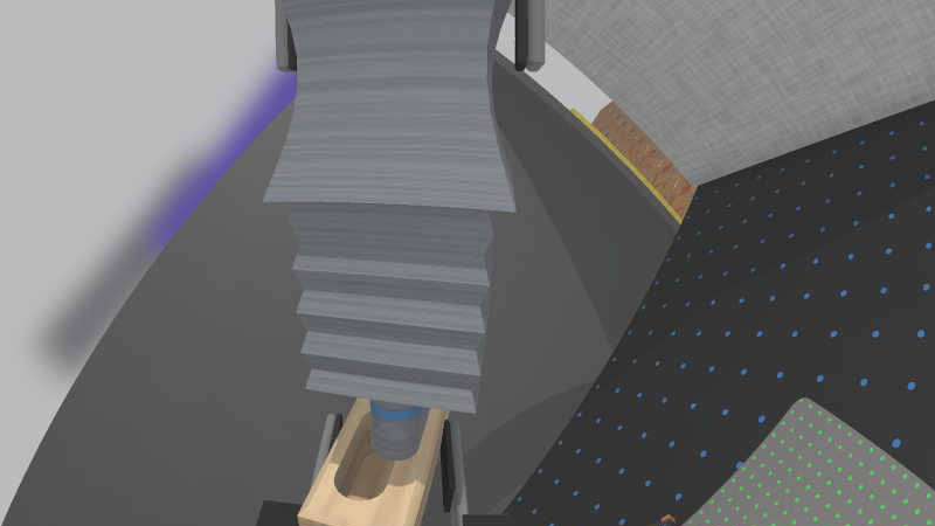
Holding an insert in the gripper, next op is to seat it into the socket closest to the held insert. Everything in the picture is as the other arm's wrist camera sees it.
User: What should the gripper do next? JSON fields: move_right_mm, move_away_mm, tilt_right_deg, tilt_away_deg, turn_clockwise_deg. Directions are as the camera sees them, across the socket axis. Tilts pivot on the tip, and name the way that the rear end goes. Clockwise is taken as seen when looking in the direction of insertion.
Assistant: {"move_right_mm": -8.1, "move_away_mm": -0.3, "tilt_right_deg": 2, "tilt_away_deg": -4, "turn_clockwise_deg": 1}

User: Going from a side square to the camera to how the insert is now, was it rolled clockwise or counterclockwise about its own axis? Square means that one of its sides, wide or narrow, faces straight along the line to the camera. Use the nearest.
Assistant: Clockwise
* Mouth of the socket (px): (372, 450)
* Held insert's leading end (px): (405, 418)
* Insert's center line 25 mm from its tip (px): (407, 329)
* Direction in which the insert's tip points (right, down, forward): [0.01, 0.90, 0.44]
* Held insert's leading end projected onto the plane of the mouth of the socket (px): (403, 450)
